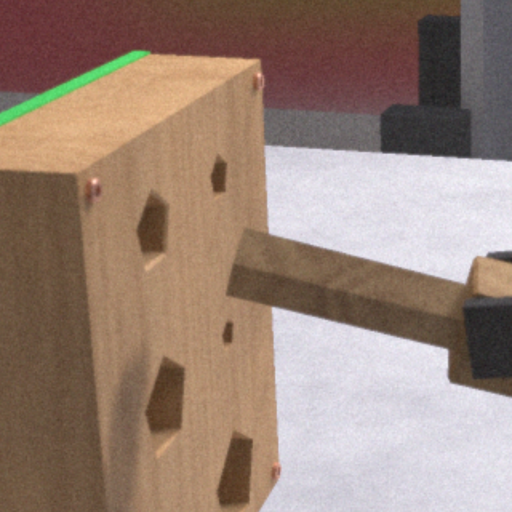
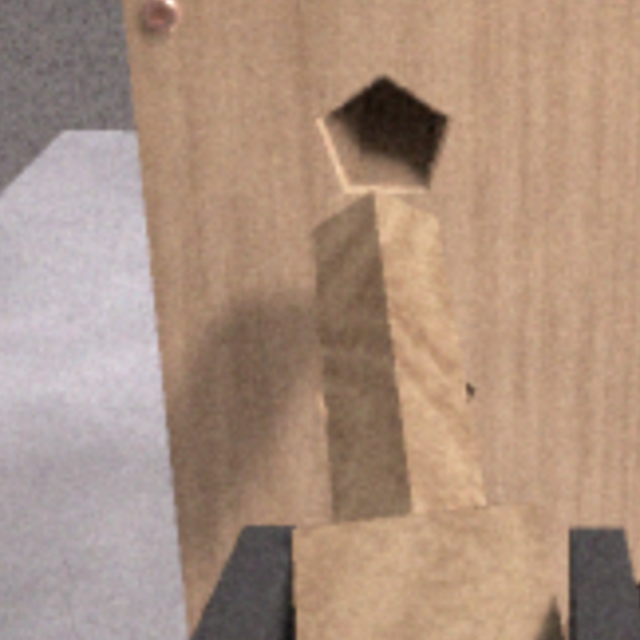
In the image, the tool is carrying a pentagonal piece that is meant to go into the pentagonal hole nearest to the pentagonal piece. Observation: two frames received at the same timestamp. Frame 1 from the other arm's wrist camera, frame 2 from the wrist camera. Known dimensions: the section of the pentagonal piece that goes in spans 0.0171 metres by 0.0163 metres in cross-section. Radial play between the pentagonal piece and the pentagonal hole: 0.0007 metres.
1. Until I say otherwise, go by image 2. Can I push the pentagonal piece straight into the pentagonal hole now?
No. Tilt the pentagonal piece's rear end 13.4° left and 13.2° to the near side, pivoting on its tip. Move the pentagonal piece 2.2 mm left and 6.7 mm to the near side. Then push it straight in.
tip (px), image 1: (235, 260)
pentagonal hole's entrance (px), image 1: (154, 229)
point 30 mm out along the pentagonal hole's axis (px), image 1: (275, 236)
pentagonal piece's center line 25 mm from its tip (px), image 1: (336, 285)
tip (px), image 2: (375, 238)
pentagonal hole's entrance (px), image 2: (385, 139)
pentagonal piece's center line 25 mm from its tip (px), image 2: (391, 369)
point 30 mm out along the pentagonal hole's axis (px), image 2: (362, 223)
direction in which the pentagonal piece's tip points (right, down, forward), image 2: [-0.17, -0.61, 0.78]
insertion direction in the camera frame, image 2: [0.00, -0.37, 0.93]
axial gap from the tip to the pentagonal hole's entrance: 19.7 mm
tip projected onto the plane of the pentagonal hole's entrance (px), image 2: (389, 183)
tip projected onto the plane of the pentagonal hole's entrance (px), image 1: (156, 256)
